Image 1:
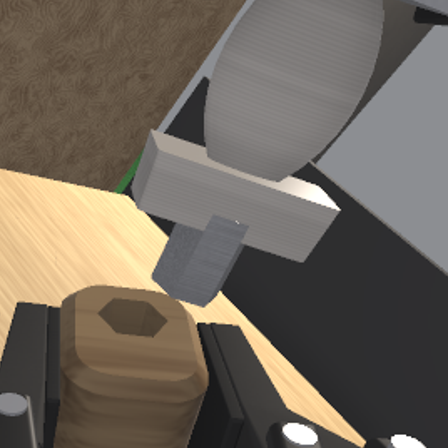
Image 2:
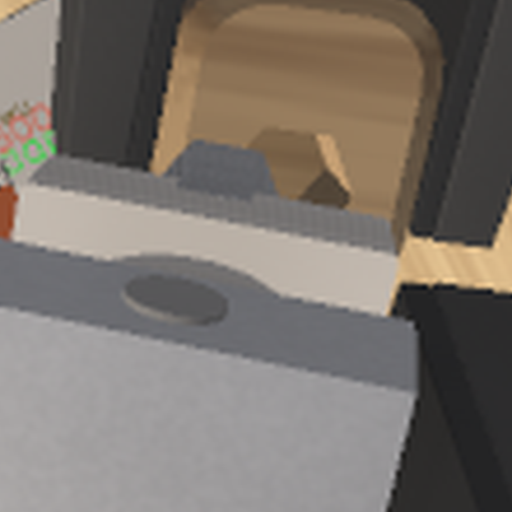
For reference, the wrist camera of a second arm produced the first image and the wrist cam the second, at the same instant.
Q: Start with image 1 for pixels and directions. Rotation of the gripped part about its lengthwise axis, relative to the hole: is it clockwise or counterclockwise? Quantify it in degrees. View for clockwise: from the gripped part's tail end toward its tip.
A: 0.0 degrees
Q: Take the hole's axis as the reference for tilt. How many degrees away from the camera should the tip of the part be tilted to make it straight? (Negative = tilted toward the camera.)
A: 7.4°
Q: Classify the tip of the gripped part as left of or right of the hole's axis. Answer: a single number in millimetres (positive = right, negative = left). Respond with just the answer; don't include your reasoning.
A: 7
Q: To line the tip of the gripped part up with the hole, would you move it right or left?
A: left
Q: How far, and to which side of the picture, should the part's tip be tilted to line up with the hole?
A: 10.6° to the right
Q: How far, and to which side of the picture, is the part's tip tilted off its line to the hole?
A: 10.6° to the left
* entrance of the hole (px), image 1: [132, 316]
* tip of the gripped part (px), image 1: [182, 288]
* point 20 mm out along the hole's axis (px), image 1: [156, 215]
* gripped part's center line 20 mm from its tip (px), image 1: [237, 181]
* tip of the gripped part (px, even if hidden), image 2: [217, 199]
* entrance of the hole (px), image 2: [285, 188]
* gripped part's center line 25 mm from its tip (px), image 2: [190, 294]
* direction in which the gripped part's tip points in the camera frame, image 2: [0.27, -0.36, 0.89]
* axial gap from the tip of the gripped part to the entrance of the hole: 7 mm
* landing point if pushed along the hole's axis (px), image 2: [206, 180]
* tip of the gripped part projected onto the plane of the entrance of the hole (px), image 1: [173, 320]
